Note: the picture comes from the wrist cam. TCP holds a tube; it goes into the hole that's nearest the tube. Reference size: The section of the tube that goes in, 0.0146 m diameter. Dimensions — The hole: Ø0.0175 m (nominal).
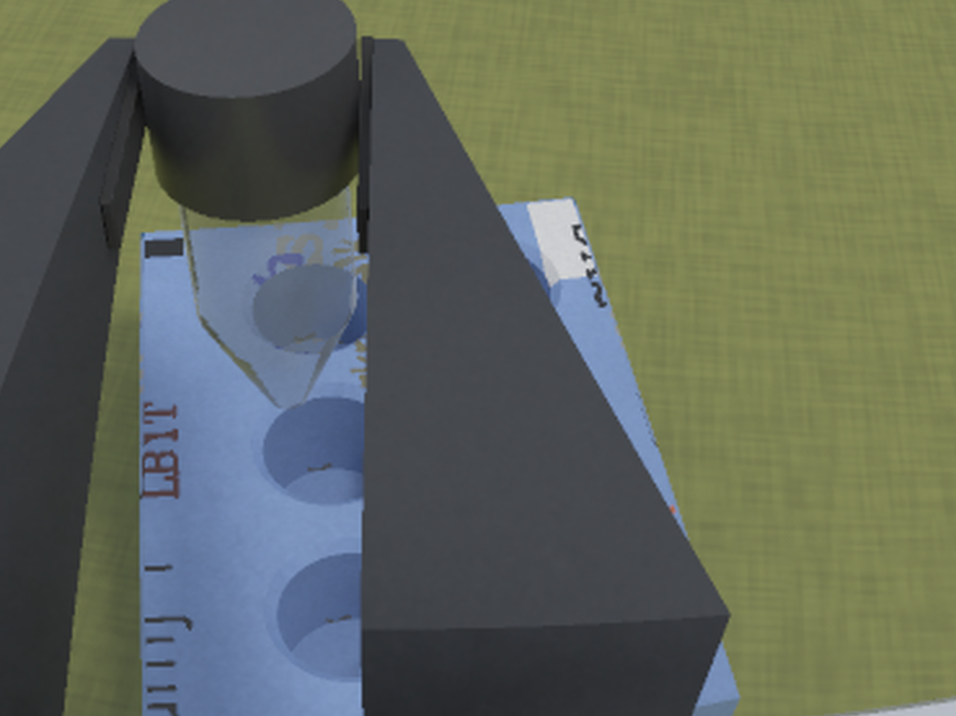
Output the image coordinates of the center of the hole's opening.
[351, 607]

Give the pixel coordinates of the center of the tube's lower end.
[288, 396]

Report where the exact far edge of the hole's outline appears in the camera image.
[347, 547]

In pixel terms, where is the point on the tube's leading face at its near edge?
[289, 409]

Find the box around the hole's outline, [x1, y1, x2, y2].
[276, 547, 427, 671]

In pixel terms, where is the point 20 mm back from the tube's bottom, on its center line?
[269, 241]

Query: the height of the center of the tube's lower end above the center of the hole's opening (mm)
40.1 mm

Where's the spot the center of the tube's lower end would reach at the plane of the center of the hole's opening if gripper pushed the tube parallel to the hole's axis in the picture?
[306, 604]

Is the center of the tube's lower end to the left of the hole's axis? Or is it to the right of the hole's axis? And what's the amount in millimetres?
Left, 5.2 mm

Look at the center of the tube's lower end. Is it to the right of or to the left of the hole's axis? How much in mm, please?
Left, 5.2 mm

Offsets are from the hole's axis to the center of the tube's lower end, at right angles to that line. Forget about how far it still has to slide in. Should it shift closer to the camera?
Yes

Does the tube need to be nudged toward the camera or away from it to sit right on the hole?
Toward it

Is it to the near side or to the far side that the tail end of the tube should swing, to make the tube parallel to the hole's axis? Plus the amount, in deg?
Near side, 4°

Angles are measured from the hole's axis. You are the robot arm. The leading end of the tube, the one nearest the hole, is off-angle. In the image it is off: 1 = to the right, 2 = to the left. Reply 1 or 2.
1

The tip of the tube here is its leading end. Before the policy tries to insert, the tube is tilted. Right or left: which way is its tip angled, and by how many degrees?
Right, 2 degrees
